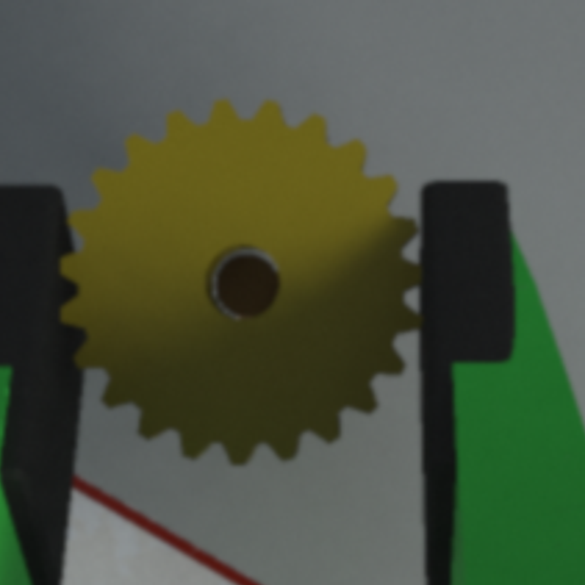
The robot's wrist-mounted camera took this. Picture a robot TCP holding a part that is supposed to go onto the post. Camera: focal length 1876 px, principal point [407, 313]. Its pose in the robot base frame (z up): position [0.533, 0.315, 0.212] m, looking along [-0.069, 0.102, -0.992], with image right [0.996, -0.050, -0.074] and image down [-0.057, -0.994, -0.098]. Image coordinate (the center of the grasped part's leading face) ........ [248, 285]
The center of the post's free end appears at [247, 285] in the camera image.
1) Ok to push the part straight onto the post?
Yes. It's lined up and straight, so slide it straight on.
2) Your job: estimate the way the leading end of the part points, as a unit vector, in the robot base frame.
[-0.09, 0.09, -0.99]
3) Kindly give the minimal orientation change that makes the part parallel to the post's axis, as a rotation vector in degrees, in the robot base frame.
[-1, 0, 0]
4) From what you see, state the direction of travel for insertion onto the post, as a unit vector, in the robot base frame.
[-0.09, 0.06, -0.99]
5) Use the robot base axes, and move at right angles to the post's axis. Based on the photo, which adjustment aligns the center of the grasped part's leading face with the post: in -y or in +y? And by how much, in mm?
0.0 mm
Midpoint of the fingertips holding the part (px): [248, 254]
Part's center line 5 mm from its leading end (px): [244, 282]
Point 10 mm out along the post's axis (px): [238, 277]
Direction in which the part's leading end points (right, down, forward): [-0.02, 0.02, 1.00]
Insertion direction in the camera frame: [-0.02, 0.04, 1.00]
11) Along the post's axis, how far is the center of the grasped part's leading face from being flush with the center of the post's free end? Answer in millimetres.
Unclear when looking along the axis: about 0 to 10 mm. A side view would help.
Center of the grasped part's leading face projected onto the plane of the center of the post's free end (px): [249, 285]
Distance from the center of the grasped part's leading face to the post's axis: 0.2 mm
